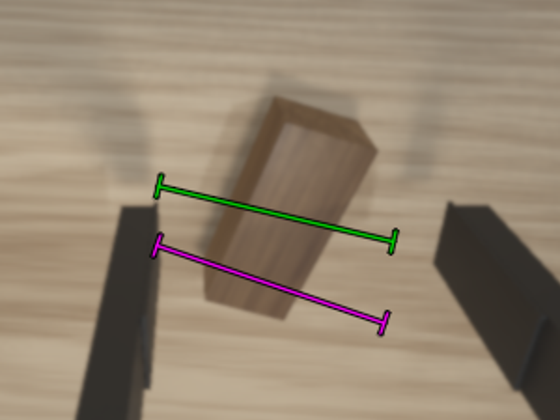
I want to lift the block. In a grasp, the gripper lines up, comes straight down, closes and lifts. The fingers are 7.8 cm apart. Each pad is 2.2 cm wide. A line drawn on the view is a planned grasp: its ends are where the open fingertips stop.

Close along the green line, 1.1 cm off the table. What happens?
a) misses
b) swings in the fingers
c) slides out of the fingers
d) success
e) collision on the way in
d
